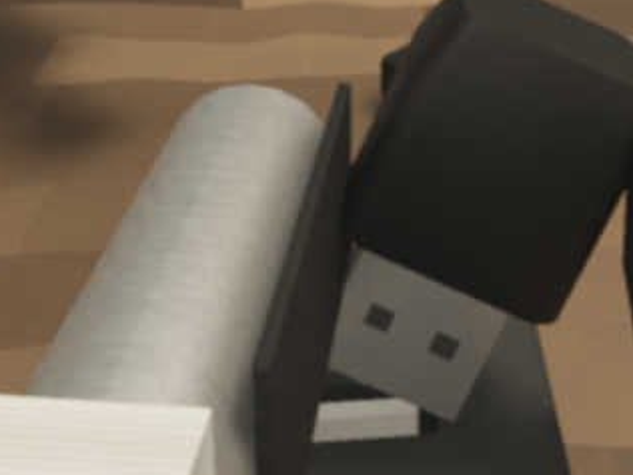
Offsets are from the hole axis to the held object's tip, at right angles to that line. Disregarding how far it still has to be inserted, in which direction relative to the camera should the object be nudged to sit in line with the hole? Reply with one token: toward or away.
toward
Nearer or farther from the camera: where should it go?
nearer
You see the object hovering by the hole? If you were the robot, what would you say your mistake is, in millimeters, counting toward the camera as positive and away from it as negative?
-1.0 mm
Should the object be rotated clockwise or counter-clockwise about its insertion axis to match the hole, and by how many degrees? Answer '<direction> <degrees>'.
counter-clockwise 8.1
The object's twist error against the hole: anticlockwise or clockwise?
The twist error is clockwise.
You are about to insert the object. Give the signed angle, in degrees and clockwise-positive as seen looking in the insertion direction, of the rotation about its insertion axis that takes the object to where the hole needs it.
-8.1°
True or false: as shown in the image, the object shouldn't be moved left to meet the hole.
False
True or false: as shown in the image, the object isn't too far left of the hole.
True
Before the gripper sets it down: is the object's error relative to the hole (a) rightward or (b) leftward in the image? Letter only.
a
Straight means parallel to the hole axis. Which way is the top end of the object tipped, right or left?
It's tipped right.
